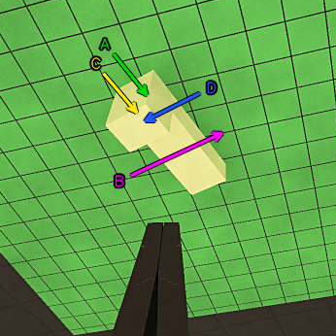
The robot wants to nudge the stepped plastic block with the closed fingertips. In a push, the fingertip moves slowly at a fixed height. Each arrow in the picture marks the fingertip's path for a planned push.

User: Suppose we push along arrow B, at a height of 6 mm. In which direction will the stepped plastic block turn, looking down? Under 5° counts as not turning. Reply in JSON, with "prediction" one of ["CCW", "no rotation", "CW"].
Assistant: {"prediction": "CCW"}
